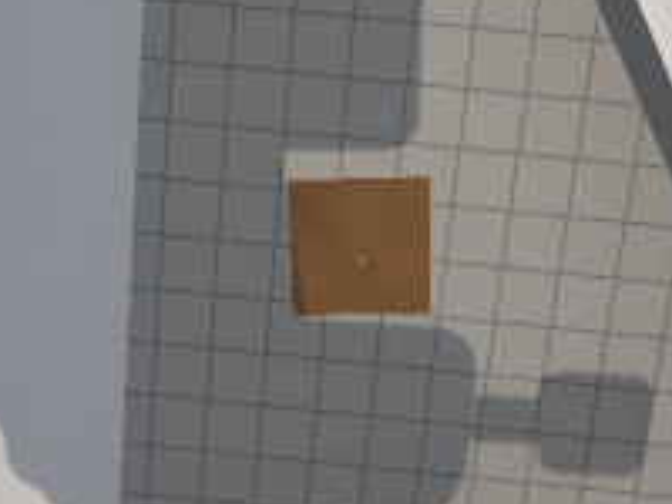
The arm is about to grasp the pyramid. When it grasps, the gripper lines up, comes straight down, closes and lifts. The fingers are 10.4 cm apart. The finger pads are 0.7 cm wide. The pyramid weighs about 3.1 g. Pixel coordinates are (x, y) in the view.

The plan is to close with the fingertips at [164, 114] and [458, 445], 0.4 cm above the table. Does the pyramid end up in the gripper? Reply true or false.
false
